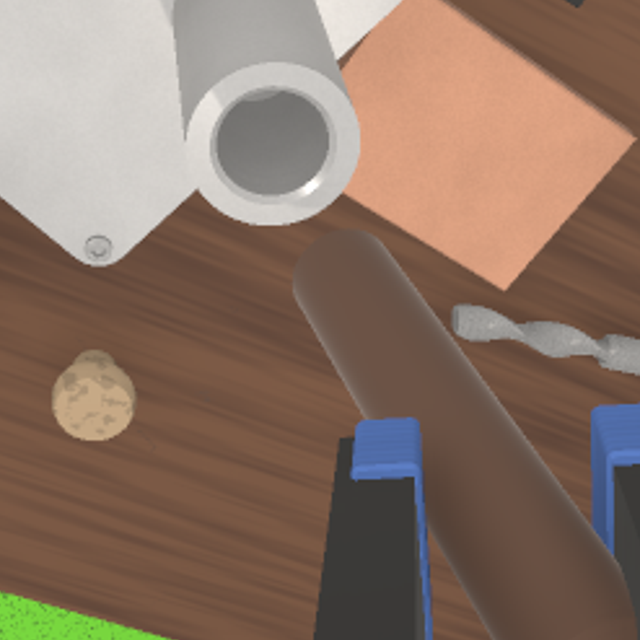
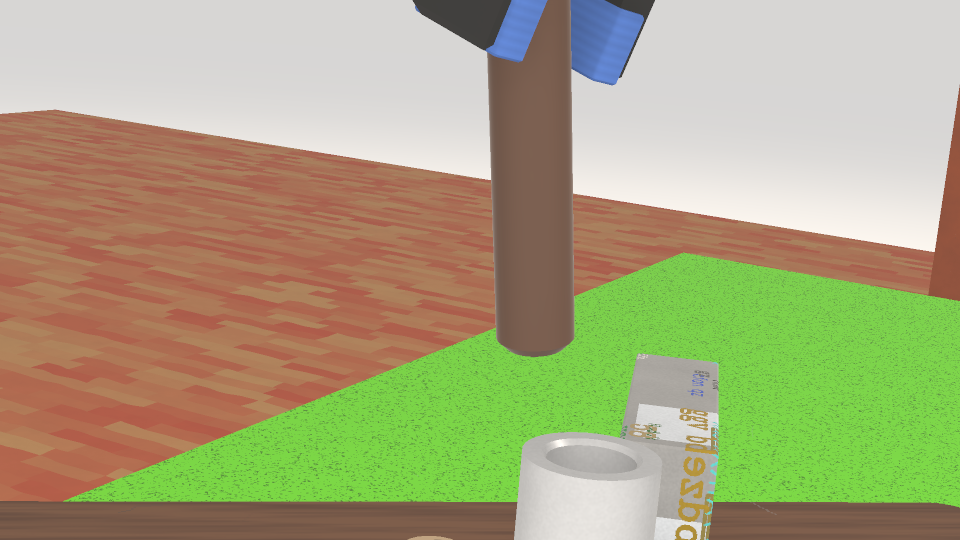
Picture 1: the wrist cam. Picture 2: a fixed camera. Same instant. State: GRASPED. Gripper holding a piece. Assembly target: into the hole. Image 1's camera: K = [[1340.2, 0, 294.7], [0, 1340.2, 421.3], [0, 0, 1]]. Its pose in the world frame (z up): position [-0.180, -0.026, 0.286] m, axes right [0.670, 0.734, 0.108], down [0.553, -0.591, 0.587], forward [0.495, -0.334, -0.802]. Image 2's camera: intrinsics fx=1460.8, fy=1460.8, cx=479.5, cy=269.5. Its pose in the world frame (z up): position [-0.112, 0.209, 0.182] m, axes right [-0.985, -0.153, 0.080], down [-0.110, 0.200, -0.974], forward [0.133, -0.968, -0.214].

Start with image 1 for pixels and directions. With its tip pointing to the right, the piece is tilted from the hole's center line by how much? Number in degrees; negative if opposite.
-10
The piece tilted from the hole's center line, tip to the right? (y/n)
no
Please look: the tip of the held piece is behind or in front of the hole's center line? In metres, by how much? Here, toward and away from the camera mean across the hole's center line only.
0.0128 m behind
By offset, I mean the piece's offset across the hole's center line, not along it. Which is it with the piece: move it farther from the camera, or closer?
Move it closer to the camera, 12.8 mm.
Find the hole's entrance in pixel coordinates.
[273, 147]
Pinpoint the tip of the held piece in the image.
[337, 269]
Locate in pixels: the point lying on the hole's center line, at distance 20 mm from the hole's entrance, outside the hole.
[286, 203]
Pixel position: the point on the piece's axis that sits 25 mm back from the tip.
[390, 350]
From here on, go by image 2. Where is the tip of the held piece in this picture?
[535, 345]
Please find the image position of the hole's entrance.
[592, 455]
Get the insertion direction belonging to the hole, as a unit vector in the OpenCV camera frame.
[-0.08, 0.97, 0.21]
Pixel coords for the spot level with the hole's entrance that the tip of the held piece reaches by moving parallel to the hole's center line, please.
[526, 444]
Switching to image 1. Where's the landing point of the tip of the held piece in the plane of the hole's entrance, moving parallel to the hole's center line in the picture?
[321, 207]
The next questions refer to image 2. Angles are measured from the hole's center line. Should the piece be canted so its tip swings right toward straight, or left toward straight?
Left
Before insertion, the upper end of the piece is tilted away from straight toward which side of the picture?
Left
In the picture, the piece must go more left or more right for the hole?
More right
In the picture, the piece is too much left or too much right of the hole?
Too much left
